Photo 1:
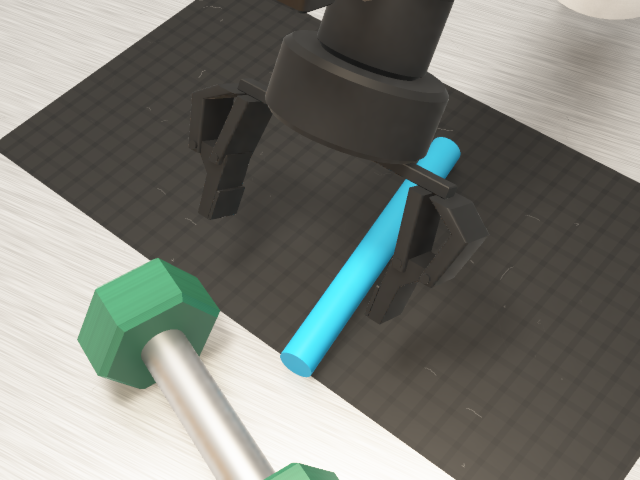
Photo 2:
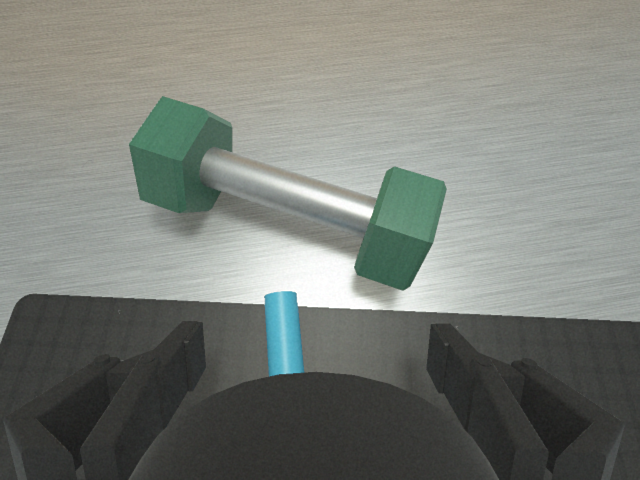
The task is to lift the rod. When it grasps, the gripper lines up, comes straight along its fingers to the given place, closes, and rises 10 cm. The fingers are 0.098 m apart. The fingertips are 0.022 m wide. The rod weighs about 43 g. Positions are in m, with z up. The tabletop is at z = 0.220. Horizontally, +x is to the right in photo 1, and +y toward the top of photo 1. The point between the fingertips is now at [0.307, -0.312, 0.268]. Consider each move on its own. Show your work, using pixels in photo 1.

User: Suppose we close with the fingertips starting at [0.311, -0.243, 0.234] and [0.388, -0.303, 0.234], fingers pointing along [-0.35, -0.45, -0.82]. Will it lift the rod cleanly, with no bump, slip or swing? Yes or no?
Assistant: Open fingertips: [308, 201] and [452, 283]
Their height above the table: 0.014 m
Way in: clear.
The fingers overlap it by 0.013 m from their tips.
Width at the pads: 0.018 m
Once gripped, the pads press on it about 10° from head-on.
Weight: about 43 g
Center of mass: [377, 248]
The pads can hold that.
Answer: Yes

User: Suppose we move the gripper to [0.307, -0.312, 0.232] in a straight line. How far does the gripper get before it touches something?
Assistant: Path of the gripper's tip: [296, 261] to [300, 302]
Height above the table: 0.048 m to 0.012 m
Nothing is in the way.
Answer: All the way

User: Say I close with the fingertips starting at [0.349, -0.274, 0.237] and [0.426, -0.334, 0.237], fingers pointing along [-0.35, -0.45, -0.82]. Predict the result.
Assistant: Open fingertips: [376, 239] and [532, 328]
Their height above the table: 0.017 m
Way in: a finger hits the rod at [390, 218].
Answer: A finger hits the rod on the way in.

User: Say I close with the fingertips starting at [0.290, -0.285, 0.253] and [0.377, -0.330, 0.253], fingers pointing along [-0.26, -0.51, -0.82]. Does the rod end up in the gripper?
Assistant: Open fingertips: [266, 240] and [436, 306]
Their height above the table: 0.033 m
Way in: clear.
Between the pads: nothing. They close 0.009 m short of it.
Answer: No

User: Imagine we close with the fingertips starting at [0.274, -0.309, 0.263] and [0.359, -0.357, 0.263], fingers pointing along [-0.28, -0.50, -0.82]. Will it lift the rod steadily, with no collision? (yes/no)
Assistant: Open fingertips: [231, 265] and [404, 341]
Their height above the table: 0.043 m
Way in: clear.
Between the pads: nothing. They close 0.022 m short of it.
Answer: no
